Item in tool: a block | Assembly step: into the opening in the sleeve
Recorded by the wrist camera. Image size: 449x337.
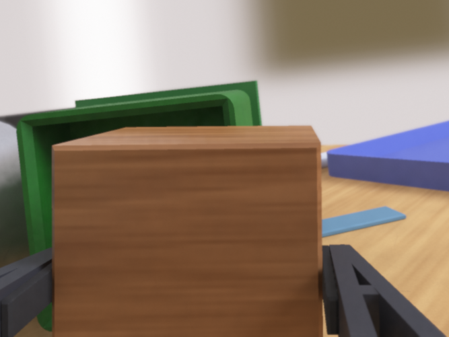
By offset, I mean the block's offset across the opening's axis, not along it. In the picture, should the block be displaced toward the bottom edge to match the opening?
Yes

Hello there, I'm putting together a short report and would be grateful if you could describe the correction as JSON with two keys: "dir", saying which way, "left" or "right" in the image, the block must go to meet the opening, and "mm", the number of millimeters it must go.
{"dir": "left", "mm": 25.4}

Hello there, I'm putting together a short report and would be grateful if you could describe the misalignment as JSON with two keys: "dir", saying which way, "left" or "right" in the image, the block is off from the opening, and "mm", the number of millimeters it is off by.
{"dir": "right", "mm": 25.4}

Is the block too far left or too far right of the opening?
right

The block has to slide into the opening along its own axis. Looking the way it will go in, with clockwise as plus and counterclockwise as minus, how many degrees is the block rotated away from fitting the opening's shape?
+6°

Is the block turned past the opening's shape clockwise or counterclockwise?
clockwise
